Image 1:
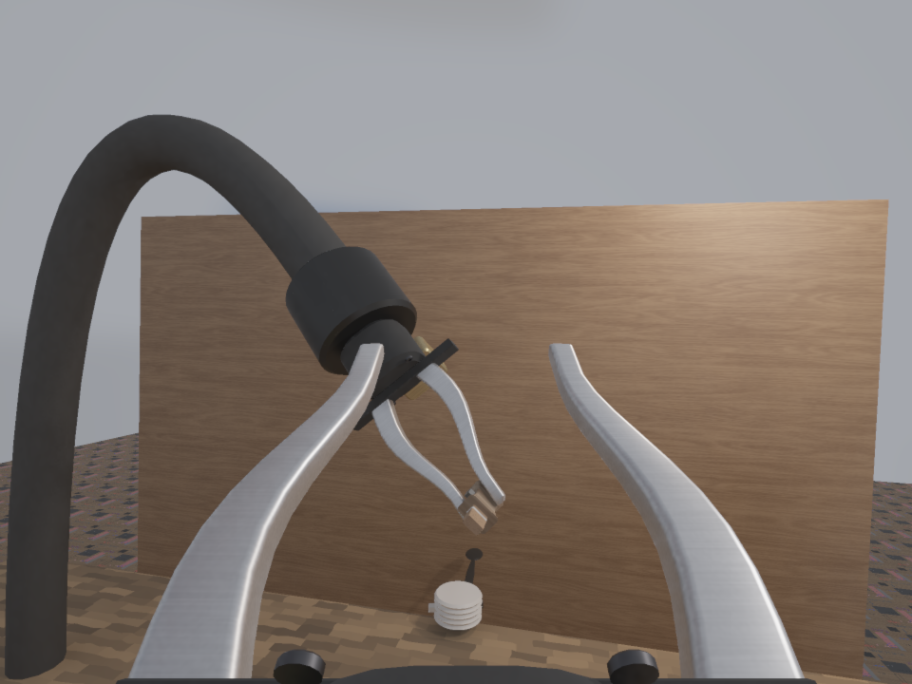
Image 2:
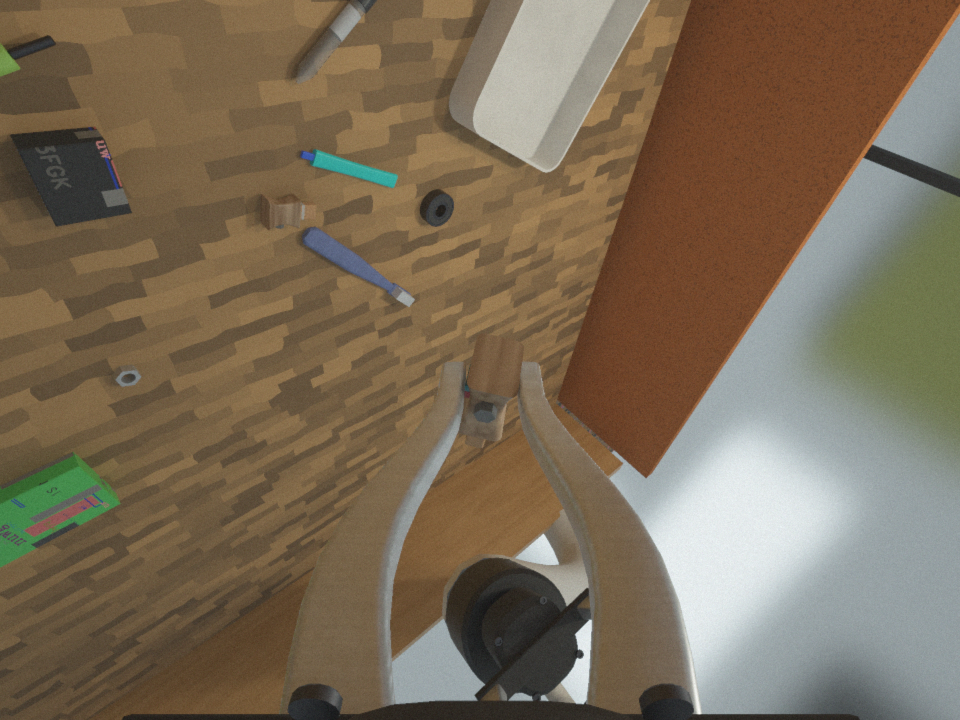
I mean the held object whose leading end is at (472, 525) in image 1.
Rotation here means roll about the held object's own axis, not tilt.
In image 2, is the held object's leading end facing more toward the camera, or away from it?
Away

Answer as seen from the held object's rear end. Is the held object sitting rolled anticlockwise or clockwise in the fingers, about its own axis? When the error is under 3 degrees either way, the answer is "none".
Clockwise

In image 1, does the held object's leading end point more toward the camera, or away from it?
Toward

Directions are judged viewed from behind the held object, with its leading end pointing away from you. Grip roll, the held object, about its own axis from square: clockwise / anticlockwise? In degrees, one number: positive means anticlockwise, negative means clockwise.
-8
